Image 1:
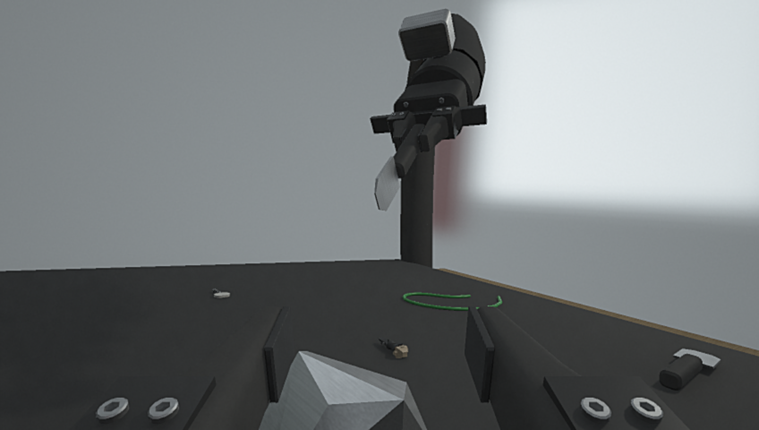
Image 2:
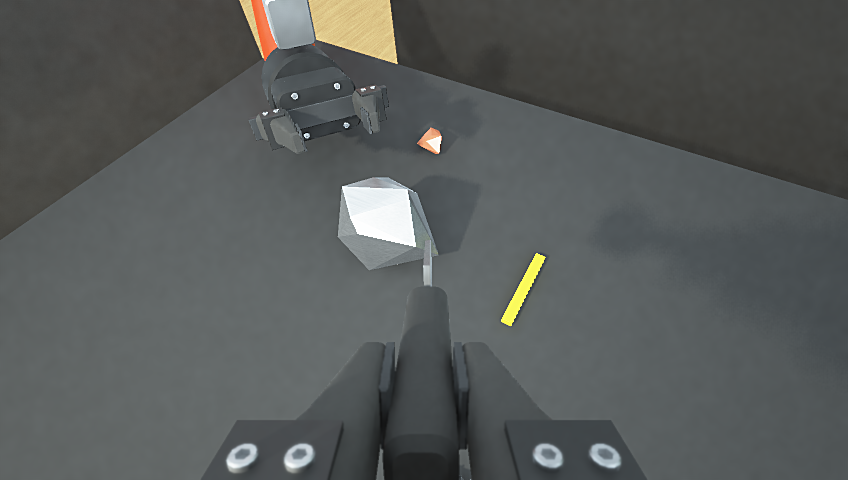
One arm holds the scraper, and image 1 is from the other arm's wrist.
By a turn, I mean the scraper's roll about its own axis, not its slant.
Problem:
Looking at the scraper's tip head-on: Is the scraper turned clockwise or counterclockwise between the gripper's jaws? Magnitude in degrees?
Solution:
2° clockwise

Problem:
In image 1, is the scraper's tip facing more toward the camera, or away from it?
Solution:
toward
